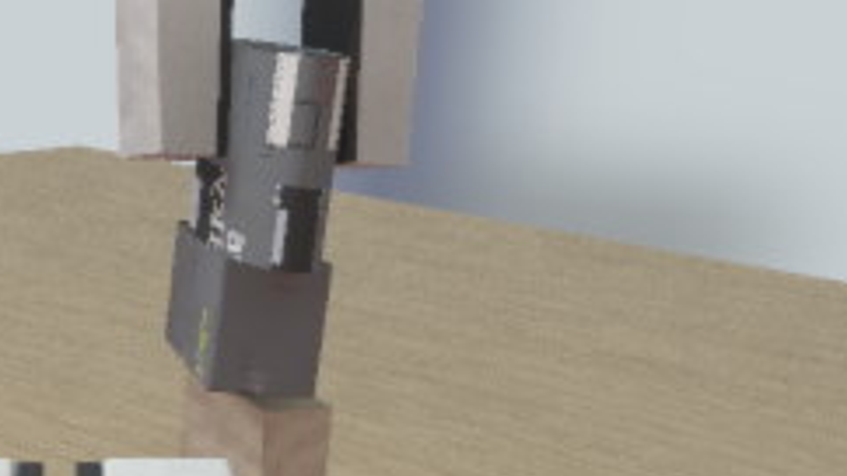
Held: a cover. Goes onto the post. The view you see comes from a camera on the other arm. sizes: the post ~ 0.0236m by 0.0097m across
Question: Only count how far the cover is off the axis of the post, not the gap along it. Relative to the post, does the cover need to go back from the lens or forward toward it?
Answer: Back from the lens, 4 mm.

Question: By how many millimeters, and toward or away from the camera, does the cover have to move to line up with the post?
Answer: 4 mm away from the camera.

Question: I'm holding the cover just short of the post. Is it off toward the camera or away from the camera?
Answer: It's off toward the camera.

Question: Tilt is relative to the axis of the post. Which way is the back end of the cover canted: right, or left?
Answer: It's canted right.

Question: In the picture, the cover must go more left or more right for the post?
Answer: More right

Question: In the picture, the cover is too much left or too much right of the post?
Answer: Too much left

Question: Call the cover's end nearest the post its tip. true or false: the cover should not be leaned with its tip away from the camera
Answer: false
